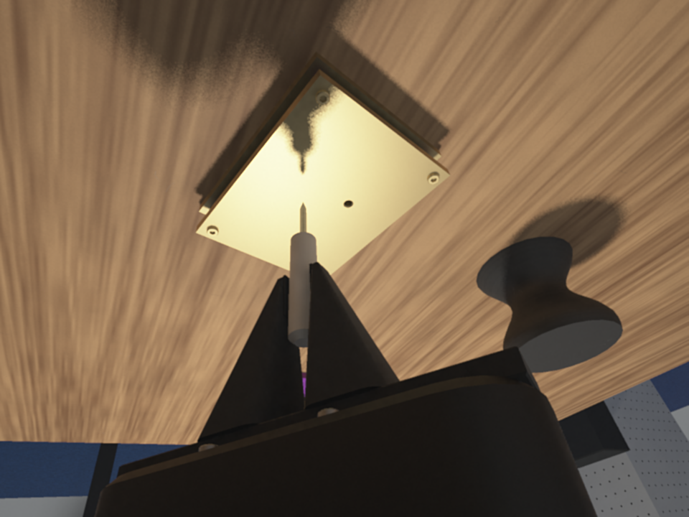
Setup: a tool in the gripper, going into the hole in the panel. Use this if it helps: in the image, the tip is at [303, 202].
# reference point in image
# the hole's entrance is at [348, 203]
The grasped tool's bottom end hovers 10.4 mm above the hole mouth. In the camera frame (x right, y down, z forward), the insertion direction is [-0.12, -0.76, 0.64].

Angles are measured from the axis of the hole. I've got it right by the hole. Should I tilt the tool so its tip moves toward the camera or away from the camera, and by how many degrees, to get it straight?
Tip toward the camera, 1.6°

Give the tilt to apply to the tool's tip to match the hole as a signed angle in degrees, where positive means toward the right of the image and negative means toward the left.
-2.7°

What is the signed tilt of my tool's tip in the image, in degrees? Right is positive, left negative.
2.7°

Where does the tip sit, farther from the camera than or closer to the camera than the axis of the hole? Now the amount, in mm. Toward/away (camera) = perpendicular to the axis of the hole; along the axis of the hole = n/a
Closer, 14 mm
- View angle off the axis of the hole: 42.9°
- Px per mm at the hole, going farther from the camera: 1.6
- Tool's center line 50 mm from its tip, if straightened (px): [311, 304]
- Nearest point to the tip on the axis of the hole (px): [351, 220]
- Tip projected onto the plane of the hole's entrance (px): [301, 185]
